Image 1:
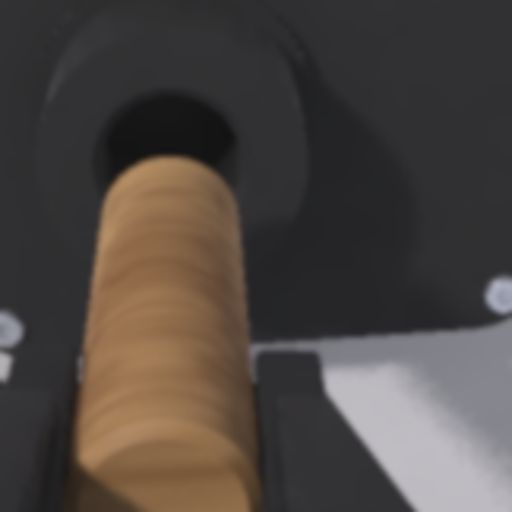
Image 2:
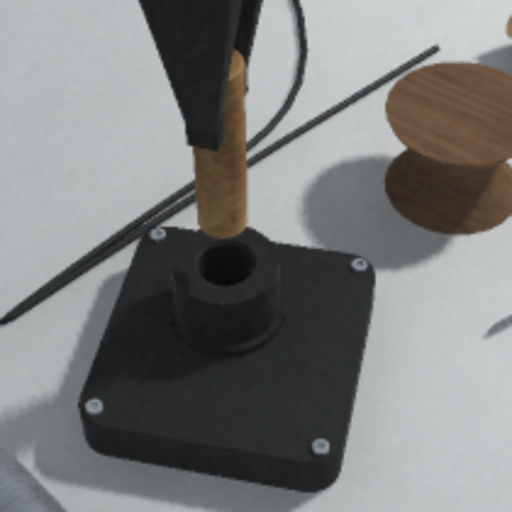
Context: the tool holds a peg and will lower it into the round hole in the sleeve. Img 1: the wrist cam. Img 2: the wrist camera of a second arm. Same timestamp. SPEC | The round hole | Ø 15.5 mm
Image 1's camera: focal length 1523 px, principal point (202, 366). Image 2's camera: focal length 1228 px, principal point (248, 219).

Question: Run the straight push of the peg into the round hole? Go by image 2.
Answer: Yes. It's lined up and straight, so guide it straight in.
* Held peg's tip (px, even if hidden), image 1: (170, 219)
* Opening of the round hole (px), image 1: (172, 165)
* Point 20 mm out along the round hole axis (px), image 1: (170, 231)
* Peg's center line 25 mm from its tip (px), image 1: (167, 321)
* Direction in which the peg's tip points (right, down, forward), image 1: [-0.01, -0.44, 0.90]
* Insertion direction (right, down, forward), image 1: [-0.01, -0.45, 0.89]
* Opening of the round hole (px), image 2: (225, 262)
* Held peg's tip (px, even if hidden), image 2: (222, 222)
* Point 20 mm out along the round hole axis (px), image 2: (222, 213)
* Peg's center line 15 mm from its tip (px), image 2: (221, 183)
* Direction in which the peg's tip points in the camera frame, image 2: [0.02, 0.68, 0.73]
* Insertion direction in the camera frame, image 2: [0.02, 0.69, 0.73]
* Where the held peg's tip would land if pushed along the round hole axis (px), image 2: (225, 262)
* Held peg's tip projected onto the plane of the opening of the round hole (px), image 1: (171, 165)
